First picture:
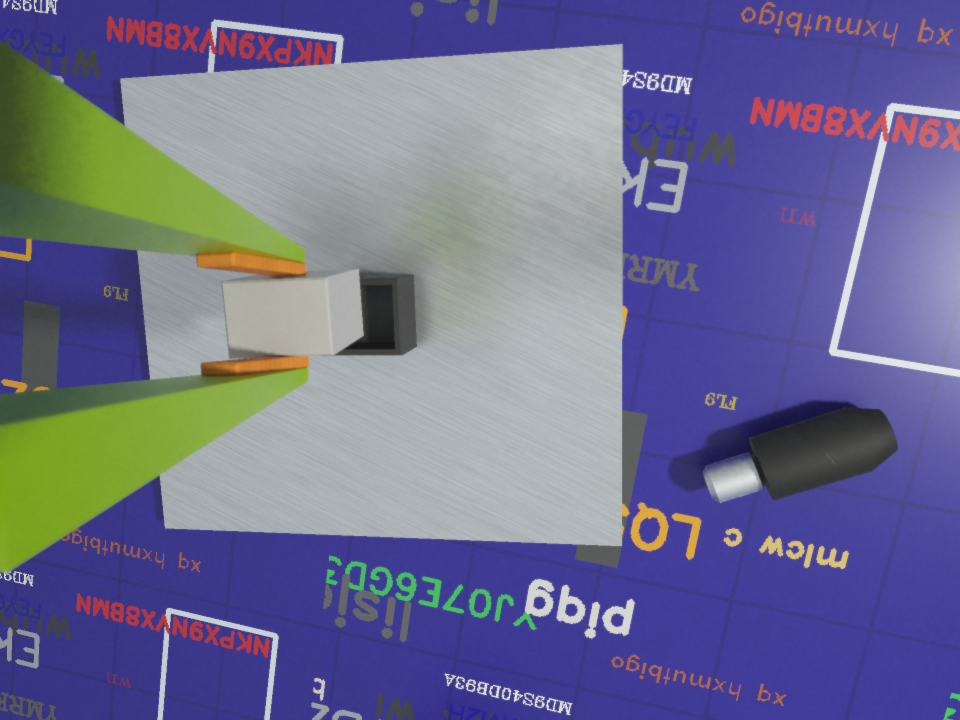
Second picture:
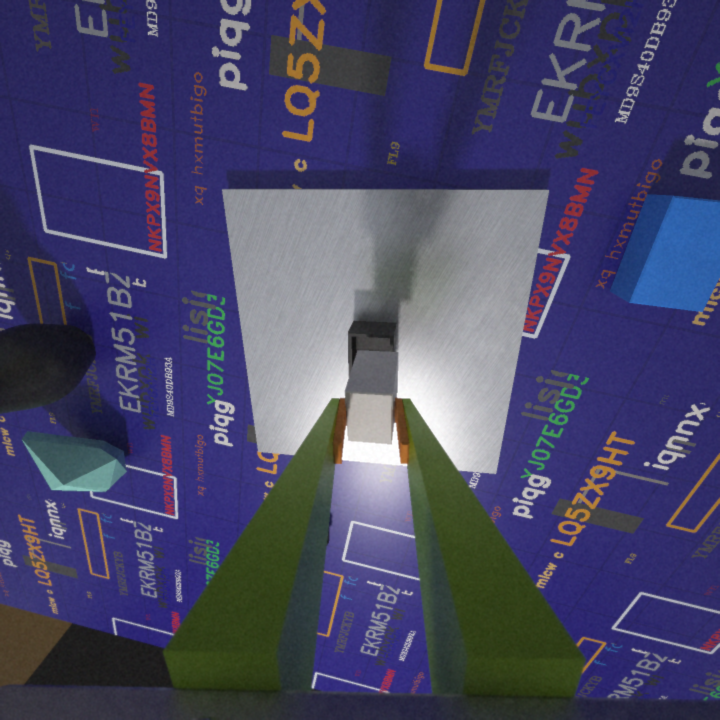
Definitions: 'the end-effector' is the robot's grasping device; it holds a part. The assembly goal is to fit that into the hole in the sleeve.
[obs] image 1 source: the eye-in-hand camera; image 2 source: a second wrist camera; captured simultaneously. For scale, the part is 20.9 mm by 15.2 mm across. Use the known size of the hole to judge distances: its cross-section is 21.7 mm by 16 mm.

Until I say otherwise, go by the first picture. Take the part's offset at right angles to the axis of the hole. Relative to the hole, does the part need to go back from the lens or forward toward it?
Forward toward the lens, 1.0 mm.

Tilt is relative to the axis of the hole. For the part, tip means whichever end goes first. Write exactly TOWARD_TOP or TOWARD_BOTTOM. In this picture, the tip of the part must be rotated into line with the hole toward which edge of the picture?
TOWARD_BOTTOM

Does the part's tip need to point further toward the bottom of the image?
Yes

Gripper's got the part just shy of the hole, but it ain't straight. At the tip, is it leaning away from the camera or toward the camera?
Away

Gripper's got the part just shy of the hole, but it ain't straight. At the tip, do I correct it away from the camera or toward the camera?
Toward

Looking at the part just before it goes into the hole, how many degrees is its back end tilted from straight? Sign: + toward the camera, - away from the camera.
+5°

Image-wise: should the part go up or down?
Down
